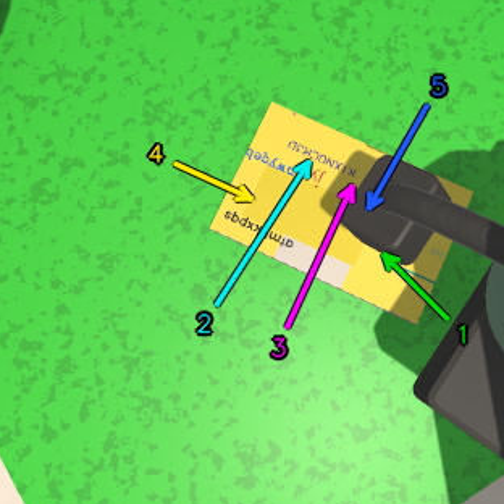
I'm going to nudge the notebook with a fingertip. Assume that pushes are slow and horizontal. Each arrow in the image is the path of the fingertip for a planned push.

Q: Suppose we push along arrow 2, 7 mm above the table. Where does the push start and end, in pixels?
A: From (216, 304) to (308, 162)

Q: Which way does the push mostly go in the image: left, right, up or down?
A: up

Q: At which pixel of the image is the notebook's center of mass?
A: (341, 211)

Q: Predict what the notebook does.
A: It slides, and turns clockwise by about 40° (seen from above).
